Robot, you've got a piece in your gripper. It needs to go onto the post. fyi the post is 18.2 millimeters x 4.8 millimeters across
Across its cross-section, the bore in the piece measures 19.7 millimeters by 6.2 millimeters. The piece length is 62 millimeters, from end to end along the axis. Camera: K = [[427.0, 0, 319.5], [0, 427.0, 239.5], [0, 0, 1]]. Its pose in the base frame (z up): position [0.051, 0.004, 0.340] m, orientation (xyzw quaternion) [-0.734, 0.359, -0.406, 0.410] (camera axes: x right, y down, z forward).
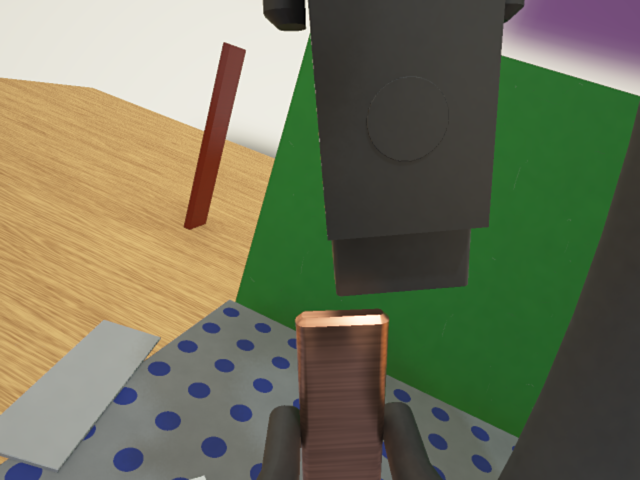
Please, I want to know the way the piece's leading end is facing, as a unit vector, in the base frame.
[0.19, -0.33, -0.92]

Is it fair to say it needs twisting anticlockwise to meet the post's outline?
Yes

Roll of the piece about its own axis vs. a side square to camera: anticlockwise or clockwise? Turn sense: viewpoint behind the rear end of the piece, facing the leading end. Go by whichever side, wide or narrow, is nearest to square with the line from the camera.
Anticlockwise

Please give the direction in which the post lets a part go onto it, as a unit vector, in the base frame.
[0.16, -0.27, -0.95]

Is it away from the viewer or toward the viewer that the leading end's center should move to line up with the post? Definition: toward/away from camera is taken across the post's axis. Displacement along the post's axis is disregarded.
Toward

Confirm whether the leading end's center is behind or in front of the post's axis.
Behind

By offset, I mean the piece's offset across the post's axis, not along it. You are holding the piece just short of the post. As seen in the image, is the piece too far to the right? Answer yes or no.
Yes

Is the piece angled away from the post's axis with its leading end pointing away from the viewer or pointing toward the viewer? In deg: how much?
Away, 0.7°
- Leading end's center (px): (396, 276)
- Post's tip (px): (342, 313)
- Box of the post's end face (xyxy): [301, 308, 383, 318]
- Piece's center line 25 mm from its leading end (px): (394, 164)
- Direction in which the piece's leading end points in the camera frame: [0.08, 0.92, 0.38]
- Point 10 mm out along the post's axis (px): (342, 266)
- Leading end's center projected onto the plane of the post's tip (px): (396, 280)
